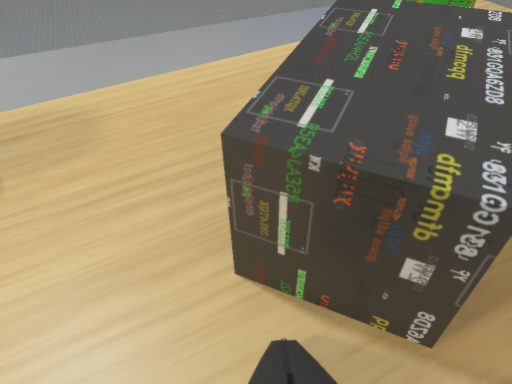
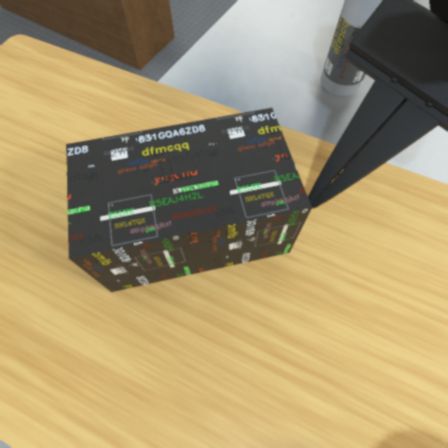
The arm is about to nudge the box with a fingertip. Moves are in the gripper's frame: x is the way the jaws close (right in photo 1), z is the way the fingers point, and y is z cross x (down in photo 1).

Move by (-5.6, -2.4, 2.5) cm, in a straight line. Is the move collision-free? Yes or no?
Yes

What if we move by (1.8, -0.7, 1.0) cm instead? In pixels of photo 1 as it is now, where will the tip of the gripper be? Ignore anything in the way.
(322, 321)
